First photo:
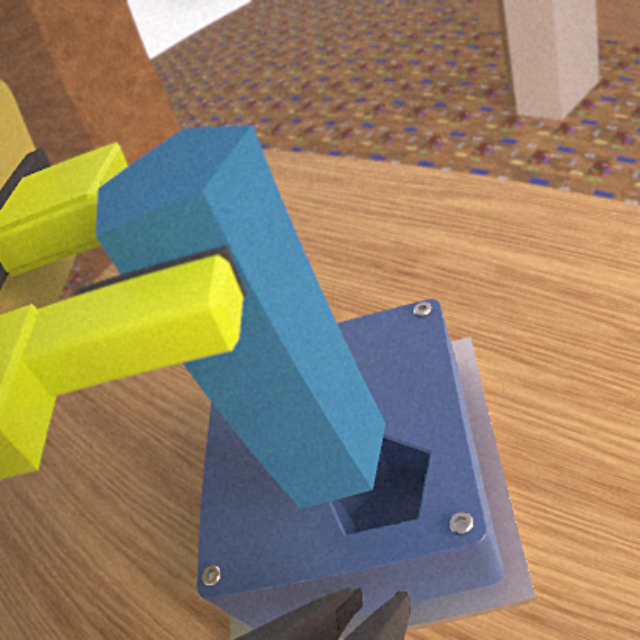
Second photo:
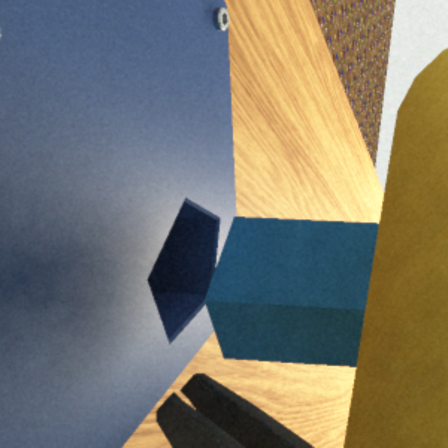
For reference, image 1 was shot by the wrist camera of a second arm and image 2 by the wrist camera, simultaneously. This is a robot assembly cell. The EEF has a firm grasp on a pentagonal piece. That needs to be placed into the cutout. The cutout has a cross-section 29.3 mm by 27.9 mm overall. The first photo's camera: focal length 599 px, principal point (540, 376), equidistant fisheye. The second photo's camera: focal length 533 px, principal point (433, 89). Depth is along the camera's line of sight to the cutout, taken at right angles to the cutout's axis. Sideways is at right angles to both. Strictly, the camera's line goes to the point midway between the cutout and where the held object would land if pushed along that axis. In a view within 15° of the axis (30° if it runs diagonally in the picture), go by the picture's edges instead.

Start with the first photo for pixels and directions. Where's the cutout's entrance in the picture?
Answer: (375, 481)
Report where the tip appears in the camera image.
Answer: (331, 455)
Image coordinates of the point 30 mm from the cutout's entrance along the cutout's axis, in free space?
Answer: (332, 411)
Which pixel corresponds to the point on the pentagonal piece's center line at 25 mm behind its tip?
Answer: (288, 389)
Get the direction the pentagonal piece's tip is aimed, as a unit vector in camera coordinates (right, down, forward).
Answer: [0.08, 0.62, 0.78]
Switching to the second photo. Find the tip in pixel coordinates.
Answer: (238, 281)
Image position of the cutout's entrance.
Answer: (189, 265)
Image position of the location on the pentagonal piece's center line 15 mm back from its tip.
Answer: (307, 284)
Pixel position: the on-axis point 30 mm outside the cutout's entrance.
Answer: (319, 272)
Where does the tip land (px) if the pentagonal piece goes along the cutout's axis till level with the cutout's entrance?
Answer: (174, 277)
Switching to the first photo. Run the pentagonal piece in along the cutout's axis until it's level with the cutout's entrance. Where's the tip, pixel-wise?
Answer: (352, 485)
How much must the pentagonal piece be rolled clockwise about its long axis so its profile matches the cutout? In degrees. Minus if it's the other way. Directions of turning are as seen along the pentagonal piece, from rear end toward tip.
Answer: 2
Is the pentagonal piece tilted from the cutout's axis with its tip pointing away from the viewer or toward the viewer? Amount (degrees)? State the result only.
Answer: 0°
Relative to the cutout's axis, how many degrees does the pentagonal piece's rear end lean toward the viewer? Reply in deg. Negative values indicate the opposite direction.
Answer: 0
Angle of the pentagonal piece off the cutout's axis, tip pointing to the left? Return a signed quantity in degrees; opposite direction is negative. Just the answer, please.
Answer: 0
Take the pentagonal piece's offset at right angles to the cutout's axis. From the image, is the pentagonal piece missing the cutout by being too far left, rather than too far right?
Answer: Yes
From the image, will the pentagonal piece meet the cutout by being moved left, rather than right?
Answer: No
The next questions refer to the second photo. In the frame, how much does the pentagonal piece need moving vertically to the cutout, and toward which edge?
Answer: 2.7 mm, toward the top edge
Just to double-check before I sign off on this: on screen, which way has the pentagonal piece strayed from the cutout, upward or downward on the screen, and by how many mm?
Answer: Downward, 2.7 mm
